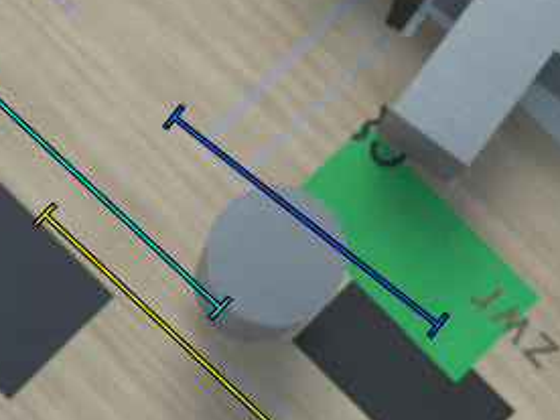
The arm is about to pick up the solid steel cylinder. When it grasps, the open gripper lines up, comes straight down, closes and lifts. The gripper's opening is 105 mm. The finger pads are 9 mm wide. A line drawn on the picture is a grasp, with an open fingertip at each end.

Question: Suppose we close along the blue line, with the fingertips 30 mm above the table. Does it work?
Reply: No
